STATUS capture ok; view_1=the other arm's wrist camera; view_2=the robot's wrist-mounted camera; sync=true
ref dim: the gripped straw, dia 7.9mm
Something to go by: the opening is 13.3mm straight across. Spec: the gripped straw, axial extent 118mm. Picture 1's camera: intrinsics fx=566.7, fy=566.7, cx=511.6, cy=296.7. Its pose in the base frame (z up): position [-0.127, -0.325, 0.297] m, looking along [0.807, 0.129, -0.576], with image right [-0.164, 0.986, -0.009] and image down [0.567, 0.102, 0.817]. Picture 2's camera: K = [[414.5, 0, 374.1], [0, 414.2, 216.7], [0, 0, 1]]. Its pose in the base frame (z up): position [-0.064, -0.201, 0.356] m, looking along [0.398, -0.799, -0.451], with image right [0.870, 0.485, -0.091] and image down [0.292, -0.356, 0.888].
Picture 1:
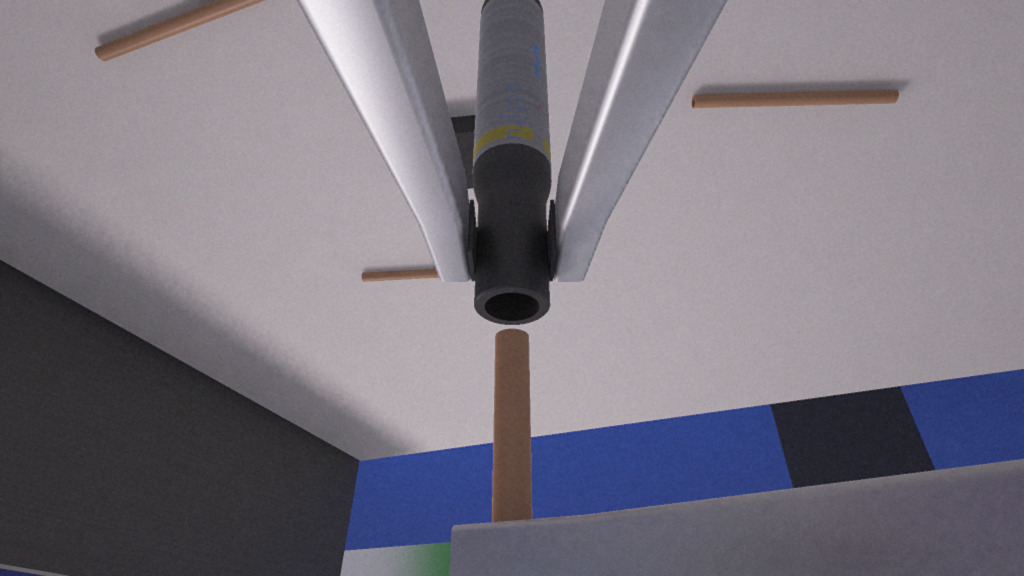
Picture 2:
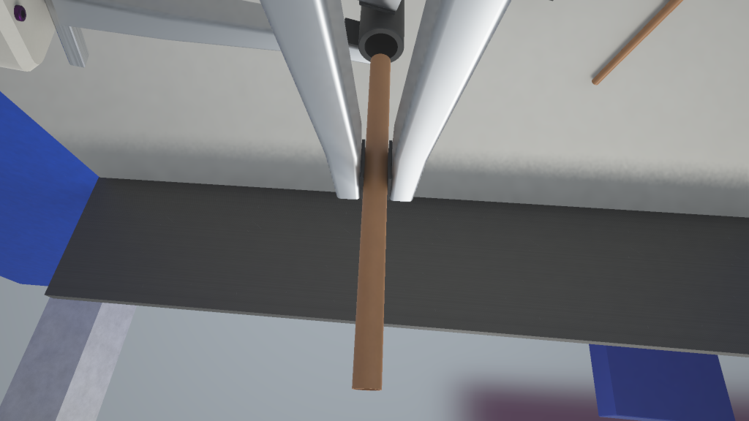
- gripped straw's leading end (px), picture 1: (512, 336)
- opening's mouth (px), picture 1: (512, 307)
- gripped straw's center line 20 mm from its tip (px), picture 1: (512, 419)
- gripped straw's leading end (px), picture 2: (380, 61)
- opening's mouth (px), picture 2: (381, 47)
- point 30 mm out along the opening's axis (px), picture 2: (378, 105)
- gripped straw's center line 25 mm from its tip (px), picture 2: (378, 112)
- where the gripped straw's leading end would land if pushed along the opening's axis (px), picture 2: (381, 47)
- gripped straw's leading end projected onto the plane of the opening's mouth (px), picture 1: (512, 307)
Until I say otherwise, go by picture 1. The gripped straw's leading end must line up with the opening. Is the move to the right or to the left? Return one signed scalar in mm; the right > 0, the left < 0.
0.0
